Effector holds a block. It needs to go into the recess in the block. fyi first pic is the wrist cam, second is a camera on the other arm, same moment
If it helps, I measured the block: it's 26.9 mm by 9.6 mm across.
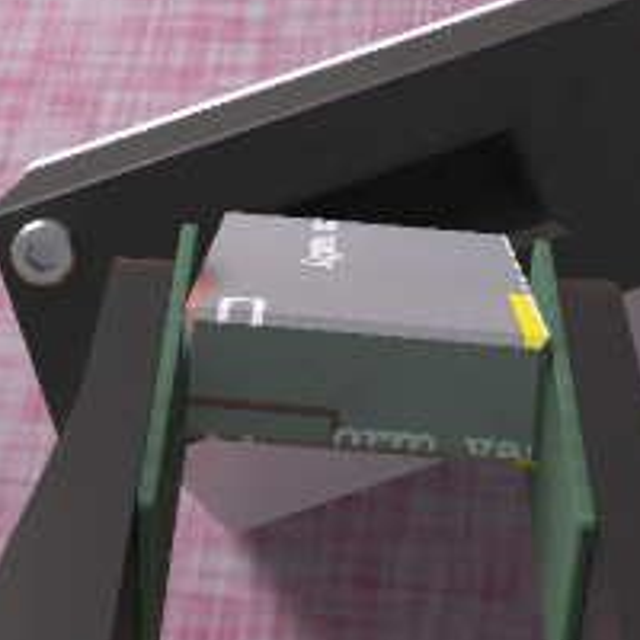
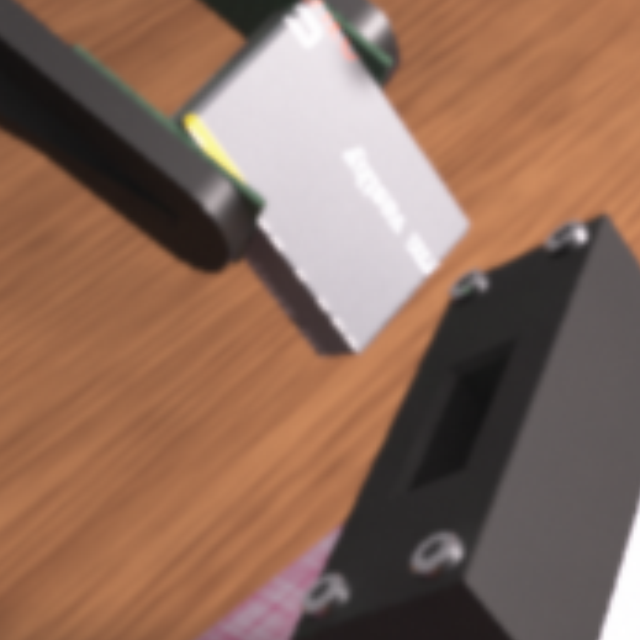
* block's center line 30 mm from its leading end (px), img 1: x=362, y=359
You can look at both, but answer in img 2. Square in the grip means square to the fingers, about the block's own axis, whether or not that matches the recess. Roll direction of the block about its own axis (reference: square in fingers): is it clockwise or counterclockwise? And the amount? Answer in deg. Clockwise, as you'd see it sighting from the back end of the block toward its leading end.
clockwise, 2°
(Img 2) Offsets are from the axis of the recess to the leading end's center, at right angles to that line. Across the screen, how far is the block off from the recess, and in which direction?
3.9 mm to the right
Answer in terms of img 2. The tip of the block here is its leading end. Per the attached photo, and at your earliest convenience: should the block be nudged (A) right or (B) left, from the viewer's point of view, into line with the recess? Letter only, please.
B
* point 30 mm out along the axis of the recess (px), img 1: x=429, y=289
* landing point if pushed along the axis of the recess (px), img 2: x=469, y=389
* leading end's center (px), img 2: x=397, y=294
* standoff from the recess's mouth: 17.9 mm
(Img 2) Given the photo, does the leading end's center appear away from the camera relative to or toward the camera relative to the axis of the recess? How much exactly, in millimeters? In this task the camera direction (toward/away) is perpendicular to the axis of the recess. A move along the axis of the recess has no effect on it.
away, 4.5 mm
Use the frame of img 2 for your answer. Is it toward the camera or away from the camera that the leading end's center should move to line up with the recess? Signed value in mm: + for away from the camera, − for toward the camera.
-4.5
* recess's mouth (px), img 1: x=412, y=218
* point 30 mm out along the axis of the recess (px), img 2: x=328, y=251
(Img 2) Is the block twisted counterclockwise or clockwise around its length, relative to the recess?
clockwise
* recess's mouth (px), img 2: x=455, y=415
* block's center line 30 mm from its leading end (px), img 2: x=267, y=114
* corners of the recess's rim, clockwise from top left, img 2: x=452, y=370, x=509, y=344, x=459, y=465, x=398, y=490
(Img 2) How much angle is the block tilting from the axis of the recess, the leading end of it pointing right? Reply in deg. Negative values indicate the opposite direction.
-1
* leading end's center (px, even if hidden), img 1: x=361, y=271
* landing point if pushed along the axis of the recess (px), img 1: x=358, y=231
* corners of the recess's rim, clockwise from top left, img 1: x=271, y=213, x=519, y=127, x=553, y=223, x=304, y=309
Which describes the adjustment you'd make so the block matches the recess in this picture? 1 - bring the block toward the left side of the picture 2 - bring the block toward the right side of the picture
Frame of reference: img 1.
2
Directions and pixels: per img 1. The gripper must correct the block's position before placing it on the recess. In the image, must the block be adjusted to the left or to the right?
To the right
